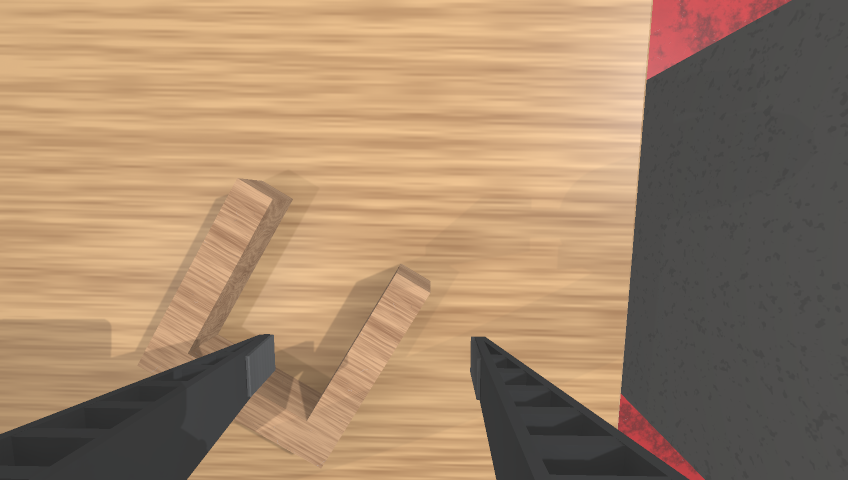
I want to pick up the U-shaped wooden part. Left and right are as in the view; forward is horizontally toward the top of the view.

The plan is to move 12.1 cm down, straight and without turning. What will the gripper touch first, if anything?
The table

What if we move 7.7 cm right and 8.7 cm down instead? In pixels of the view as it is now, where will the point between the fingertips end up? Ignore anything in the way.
(517, 295)
